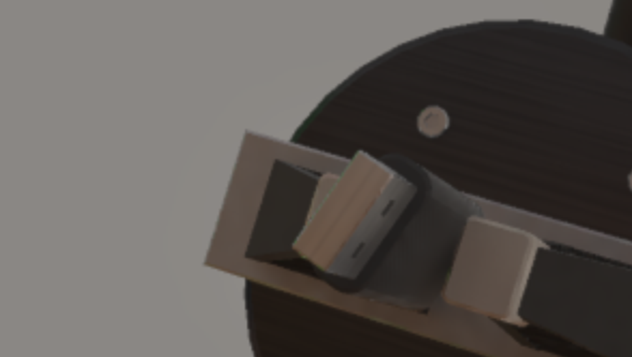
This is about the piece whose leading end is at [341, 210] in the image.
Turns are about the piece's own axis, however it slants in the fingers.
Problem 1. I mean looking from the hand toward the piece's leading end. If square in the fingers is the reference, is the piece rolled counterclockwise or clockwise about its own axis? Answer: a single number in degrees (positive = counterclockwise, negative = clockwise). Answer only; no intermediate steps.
18.3
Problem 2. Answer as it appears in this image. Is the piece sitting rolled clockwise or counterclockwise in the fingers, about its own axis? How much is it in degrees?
18.3° clockwise
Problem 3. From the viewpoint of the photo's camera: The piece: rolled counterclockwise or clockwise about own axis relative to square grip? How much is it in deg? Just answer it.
18.3° clockwise
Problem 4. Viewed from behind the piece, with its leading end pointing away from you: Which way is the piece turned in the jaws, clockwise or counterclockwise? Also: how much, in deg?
18.3° counterclockwise
